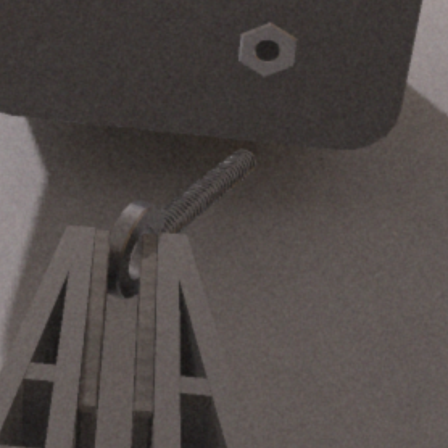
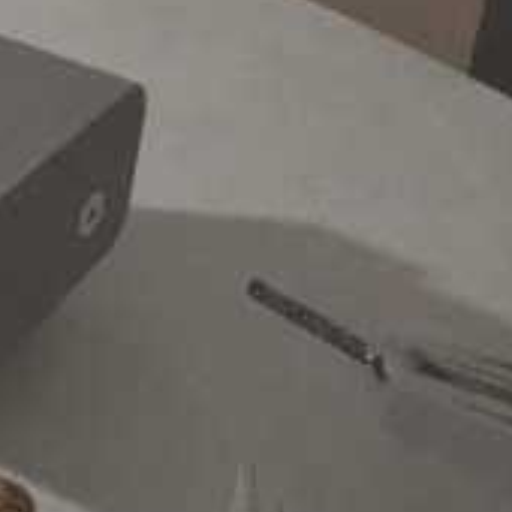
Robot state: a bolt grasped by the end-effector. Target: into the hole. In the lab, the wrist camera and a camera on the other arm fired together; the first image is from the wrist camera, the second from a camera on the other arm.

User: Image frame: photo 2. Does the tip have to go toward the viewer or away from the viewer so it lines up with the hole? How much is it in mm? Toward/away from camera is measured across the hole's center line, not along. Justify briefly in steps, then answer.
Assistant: Photo 2: tip at (253, 286), hole at (92, 215)
Photo 1: tip at (244, 160), hole at (267, 51)
Let g be the gap along the axis, d the offset away from photo 2's camera, and s the offset downward in photo 2
s ≈ 0.8 mm
In photo 2 it looks 34.0 mm out along the axis: 0.95 g + 0.32 d = 34.0
In photo 1 it looks -3.1 mm across the axis (right is positive): 0.74 d - 0.67 s = -3.1
Solving: g = 37.0 mm, d = -3.5 mm
=> 3.5 mm away
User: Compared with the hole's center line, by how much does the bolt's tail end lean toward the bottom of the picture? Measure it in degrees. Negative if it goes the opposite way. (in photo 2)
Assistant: +6
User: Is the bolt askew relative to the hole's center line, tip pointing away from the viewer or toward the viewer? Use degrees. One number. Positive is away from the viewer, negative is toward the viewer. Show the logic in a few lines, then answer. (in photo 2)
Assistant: If it were straight, the bolt would be seen about 81° from end-on
It's seen about 56° from end-on
Its tail end leans 81 - 56 = 25° toward the viewer, so its tip points away from the viewer
=> +25
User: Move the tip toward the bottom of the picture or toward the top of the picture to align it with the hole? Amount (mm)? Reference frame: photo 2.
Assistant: 0.8 mm up
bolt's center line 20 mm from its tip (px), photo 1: (185, 208)
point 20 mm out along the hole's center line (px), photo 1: (266, 111)
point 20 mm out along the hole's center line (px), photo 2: (179, 251)
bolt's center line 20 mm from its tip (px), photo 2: (330, 332)
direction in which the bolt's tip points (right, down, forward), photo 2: [-0.57, -0.43, 0.70]
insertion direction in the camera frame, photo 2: [-0.85, -0.39, 0.37]
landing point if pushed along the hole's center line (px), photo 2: (85, 216)
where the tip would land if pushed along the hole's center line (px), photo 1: (248, 42)
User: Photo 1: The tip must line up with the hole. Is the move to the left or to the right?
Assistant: right
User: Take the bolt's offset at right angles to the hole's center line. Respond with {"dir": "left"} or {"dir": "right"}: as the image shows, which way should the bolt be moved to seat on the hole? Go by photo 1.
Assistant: {"dir": "right"}
